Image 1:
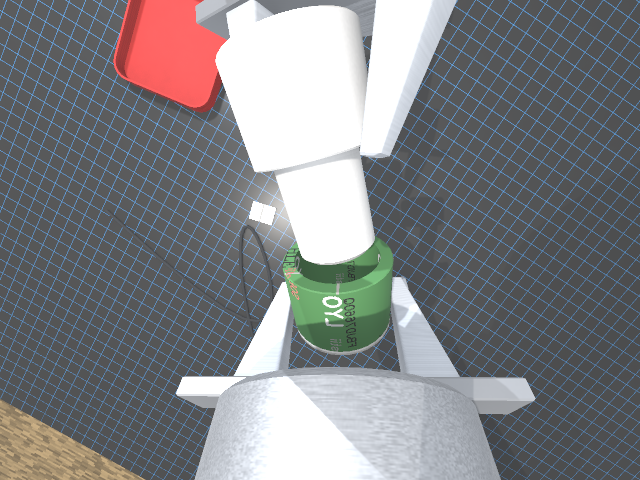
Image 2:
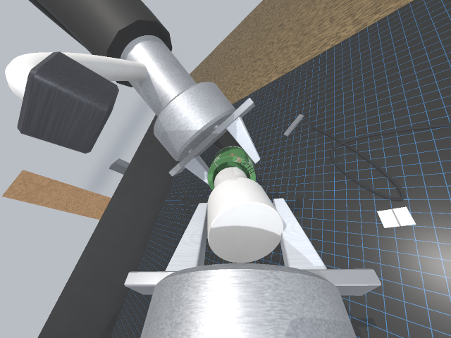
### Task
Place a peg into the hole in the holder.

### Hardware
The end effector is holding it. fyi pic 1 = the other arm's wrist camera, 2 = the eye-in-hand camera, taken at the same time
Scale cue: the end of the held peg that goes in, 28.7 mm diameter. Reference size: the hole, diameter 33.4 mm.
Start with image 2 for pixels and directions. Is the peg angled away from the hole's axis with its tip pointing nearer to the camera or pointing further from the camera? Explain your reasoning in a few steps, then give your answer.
Tip at (230, 181)
50 mm back along its center line: (241, 218)
If it were straight, that would be at (226, 220)
The difference has a component of 2.6 px nearer to the camera
At about 1.34 px/mm, that's 2.6 / 1.34 = 1.9 mm
Its tail end leans asin(1.9 / 50) = 2° that way, so its tip points further from the camera
Answer: Further
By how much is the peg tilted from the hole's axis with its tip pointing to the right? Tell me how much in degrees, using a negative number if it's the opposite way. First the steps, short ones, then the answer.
Tip at (230, 181)
50 mm back along its center line: (241, 218)
If it were straight, that would be at (226, 220)
The difference has a component of 15.2 px to the right
At about 1.68 px/mm, that's 15.2 / 1.68 = 9.0 mm
Its tail end leans asin(9.0 / 50) = 10° that way, so its tip points to the left
Answer: -10
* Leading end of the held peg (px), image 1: (338, 247)
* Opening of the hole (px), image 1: (336, 255)
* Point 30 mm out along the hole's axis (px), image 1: (329, 179)
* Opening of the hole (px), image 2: (231, 179)
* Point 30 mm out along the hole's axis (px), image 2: (229, 197)
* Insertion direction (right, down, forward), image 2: [0.07, -0.40, 0.91]
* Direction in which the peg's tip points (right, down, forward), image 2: [-0.11, -0.38, 0.92]
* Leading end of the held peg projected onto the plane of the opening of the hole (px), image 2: (230, 180)
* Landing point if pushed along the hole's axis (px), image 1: (338, 254)
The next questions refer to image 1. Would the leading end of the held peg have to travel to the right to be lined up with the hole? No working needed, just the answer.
No
